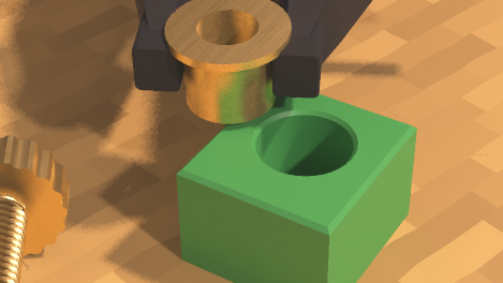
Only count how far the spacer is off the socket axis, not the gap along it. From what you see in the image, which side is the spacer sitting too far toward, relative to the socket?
The left

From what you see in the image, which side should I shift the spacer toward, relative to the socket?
The right

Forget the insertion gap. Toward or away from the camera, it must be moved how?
Toward the camera

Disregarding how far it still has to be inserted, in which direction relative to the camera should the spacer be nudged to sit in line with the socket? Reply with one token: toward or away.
toward

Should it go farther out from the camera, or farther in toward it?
Farther in toward the camera, 14 mm.
